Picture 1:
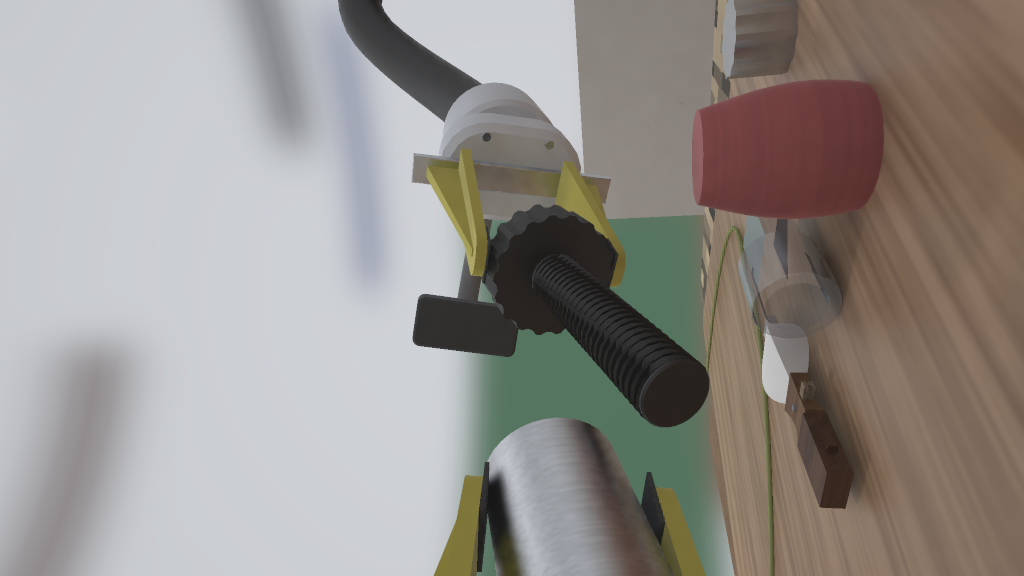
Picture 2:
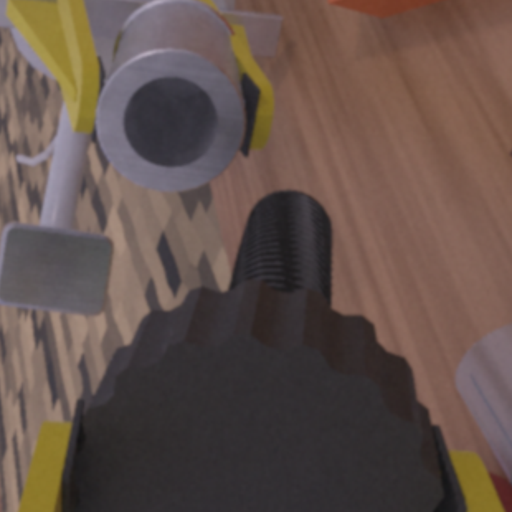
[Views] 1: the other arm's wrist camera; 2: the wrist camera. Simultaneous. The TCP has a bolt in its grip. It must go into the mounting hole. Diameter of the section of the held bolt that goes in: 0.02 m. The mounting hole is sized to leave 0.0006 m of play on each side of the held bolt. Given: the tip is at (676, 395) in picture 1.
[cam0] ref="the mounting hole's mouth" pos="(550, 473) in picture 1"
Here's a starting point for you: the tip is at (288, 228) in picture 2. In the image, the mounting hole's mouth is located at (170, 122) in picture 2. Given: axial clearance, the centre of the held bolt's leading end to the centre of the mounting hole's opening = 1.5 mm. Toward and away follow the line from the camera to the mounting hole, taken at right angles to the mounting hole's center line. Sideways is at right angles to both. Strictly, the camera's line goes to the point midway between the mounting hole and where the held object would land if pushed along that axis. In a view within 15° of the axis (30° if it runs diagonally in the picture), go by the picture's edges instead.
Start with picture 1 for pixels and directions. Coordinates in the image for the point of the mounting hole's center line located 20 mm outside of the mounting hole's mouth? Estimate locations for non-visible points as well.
(535, 424)

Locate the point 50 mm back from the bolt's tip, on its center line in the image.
(592, 313)

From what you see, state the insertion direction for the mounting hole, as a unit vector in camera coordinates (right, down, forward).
[0.15, 0.39, -0.91]

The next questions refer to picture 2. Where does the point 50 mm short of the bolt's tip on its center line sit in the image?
(274, 328)

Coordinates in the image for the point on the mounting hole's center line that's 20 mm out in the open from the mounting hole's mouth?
(167, 151)

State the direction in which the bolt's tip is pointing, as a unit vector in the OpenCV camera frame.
[0.19, -0.25, 0.95]

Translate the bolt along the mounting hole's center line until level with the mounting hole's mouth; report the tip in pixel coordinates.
(288, 226)

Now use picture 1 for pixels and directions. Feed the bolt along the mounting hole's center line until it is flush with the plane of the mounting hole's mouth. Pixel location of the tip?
(679, 399)

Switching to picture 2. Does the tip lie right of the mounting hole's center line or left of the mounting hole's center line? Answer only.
right

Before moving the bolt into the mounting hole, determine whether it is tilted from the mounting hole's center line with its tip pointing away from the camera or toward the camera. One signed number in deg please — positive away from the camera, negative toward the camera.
3.1

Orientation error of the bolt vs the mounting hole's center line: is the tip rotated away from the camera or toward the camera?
away

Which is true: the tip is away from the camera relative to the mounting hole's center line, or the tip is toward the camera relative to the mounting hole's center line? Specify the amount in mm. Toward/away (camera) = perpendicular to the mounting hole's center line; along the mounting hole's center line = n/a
away, 27 mm

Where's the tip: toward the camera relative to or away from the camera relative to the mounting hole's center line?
away

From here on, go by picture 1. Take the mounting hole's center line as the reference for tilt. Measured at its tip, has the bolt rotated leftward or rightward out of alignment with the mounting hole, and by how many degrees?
Rightward, 7.8°

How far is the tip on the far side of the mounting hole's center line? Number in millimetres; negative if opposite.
-3

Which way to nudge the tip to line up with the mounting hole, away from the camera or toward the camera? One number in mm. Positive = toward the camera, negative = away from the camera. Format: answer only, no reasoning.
-3

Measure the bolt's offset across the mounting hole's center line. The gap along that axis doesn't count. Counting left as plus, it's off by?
-36 mm

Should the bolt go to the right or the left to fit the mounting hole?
It should go to the left.
